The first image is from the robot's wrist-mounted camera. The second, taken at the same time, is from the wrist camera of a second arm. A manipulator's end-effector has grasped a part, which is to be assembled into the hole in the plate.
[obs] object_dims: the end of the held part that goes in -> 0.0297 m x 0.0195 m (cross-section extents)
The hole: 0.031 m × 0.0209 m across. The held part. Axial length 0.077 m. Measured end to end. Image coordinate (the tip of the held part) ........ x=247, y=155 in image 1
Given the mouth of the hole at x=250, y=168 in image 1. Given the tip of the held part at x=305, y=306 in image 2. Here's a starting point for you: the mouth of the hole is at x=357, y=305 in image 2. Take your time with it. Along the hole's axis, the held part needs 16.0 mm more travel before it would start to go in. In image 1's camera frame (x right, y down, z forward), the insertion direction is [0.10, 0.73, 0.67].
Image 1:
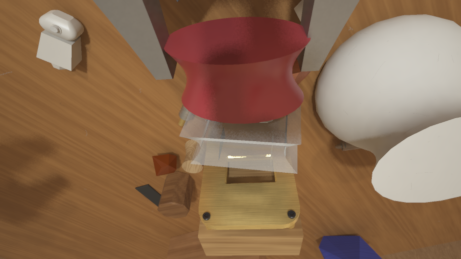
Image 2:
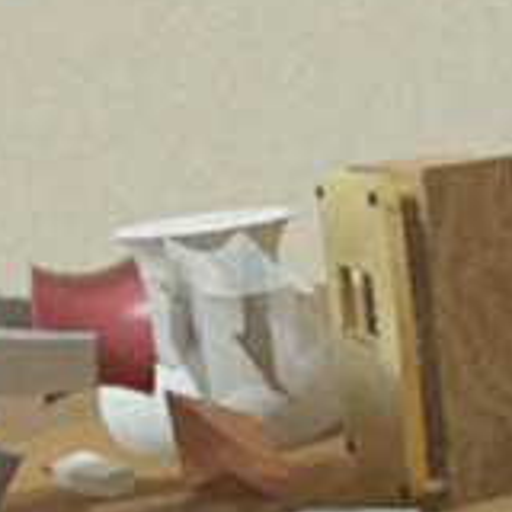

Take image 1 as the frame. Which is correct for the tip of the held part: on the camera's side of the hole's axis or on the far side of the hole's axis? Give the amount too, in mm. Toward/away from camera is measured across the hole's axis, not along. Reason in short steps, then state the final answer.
Image 1: tip at x=247, y=155, hole at x=250, y=168
Image 2: tip at x=305, y=306, hole at x=357, y=305
Let g be the gap along the axis, d the offset away from image 1's camera, and s the offset to the right in image 1
s ≈ -1.1 mm
In image 1 it looks 7.6 mm out along the axis: 0.61 g + 0.79 d = 7.6
In image 2 it looks 14.8 mm out along the axis: 0.95 g + 0.05 d + 0.3 s = 14.8
Solving: g = 16.1 mm, d = -2.8 mm
=> camera's side, 2.8 mm
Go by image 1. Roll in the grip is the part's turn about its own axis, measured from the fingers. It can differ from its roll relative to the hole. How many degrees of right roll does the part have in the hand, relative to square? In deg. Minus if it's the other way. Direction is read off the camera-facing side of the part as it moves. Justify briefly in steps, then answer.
Across its tip, its midline runs from x=228, y=154 to x=266, y=157
Square in the fingers, that would run from x=228, y=156 to x=266, y=154
So it's rolled about 9° left
=> -9
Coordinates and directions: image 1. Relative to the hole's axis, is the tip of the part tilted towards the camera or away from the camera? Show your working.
Tip at x=247, y=155
50 mm back along its center line: x=239, y=91
If it were straight, that would be at x=241, y=87
The difference has a component of 3.7 px towards the camera
At about 1.22 px/mm, that's 3.7 / 1.22 = 3.0 mm
Its back end leans asin(3.0 / 50) = 3° that way, so its tip points away from the camera
=> away
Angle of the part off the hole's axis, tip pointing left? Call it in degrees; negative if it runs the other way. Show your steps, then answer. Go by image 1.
Tip at x=247, y=155
50 mm back along its center line: x=239, y=91
If it were straight, that would be at x=241, y=87
The difference has a component of 2.1 px left
At about 2.13 px/mm, that's 2.1 / 2.13 = 1.0 mm
Its back end leans asin(1.0 / 50) = 1° that way, so its tip points right
=> -1
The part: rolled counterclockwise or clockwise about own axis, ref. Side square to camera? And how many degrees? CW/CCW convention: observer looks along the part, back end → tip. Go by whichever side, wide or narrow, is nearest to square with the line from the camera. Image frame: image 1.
clockwise, 13°
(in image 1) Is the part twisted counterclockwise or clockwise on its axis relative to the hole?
clockwise
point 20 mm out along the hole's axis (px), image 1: x=248, y=148
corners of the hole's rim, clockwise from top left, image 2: x=336, y=265, x=371, y=277, x=379, y=349, x=344, y=331
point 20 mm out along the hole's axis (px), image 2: x=291, y=317
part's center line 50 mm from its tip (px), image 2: x=132, y=325
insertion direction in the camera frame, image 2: [0.97, -0.13, 0.21]
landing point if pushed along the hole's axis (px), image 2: x=357, y=297
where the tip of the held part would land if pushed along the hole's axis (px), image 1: x=248, y=171
